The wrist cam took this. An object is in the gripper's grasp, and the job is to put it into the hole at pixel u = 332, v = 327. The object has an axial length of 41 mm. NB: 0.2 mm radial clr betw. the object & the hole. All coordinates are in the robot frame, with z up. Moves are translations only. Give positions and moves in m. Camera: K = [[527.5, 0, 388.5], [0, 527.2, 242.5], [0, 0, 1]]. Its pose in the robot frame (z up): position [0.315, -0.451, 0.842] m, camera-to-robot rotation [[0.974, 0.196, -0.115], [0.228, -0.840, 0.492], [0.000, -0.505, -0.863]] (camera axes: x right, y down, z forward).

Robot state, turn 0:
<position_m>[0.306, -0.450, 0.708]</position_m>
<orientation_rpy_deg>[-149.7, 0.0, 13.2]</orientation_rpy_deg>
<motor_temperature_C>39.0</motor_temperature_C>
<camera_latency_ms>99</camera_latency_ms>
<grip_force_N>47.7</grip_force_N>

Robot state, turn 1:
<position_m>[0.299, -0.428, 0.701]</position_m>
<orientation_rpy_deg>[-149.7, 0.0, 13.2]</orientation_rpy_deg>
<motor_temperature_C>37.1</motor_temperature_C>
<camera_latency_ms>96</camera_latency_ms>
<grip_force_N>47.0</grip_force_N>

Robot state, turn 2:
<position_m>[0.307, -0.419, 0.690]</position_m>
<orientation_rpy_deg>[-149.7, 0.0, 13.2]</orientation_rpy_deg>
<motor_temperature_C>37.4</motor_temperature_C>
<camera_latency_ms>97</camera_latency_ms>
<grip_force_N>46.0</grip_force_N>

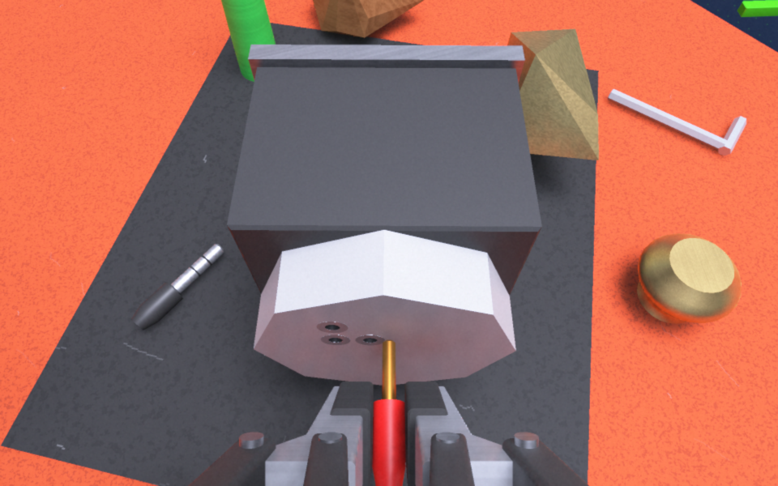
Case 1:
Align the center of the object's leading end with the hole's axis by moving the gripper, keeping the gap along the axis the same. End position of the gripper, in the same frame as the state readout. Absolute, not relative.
[0.291, -0.423, 0.697]
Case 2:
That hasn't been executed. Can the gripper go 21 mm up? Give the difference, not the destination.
[0.000, 0.000, 0.021]
